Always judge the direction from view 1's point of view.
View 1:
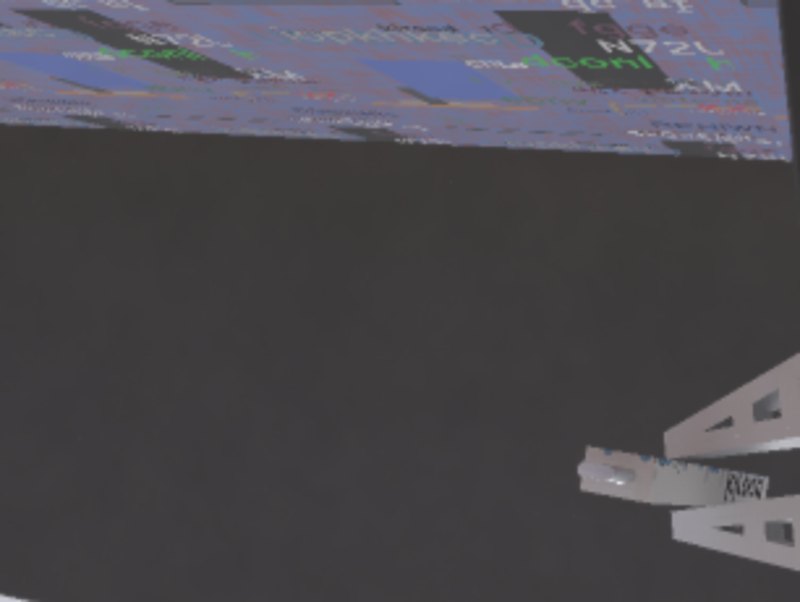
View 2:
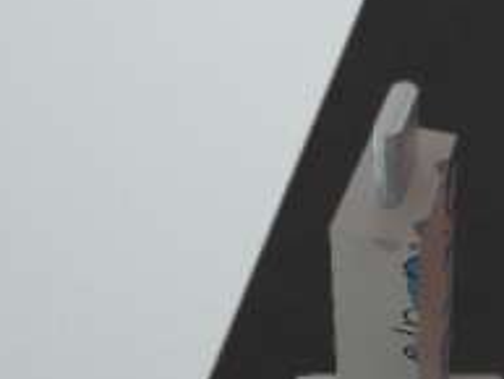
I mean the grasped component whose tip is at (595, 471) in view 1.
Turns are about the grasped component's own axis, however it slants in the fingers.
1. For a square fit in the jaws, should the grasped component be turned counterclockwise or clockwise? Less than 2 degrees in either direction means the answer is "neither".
counterclockwise
